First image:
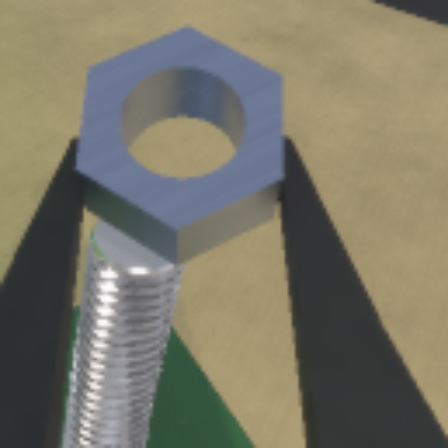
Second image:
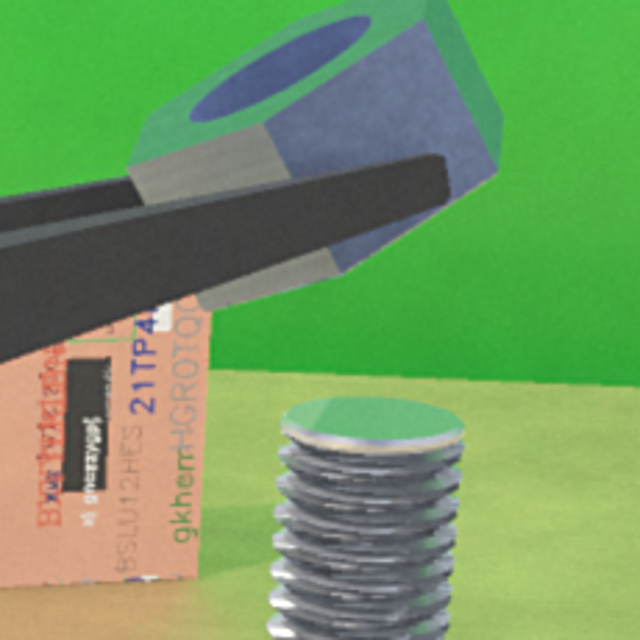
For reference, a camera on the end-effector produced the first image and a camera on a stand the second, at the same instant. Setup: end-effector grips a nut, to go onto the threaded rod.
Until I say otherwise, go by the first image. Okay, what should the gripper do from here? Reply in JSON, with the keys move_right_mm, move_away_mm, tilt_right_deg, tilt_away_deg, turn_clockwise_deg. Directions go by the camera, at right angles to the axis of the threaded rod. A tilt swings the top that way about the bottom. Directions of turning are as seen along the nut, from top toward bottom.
{"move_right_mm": -6.5, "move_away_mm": 6.8, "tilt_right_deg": 6, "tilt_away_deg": 30, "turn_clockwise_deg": 0}
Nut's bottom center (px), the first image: (182, 166)
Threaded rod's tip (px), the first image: (139, 237)
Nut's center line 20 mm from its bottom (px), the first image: (182, 121)
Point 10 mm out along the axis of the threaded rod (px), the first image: (145, 204)
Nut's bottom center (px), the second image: (355, 216)
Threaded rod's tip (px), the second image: (373, 417)
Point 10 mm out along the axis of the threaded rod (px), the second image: (378, 340)
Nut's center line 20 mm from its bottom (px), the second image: (281, 71)
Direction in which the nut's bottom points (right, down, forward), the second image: [0.50, 0.80, 0.32]
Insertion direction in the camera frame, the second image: [0.00, 0.93, 0.38]
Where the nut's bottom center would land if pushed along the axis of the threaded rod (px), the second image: (340, 433)
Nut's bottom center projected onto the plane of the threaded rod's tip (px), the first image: (163, 261)
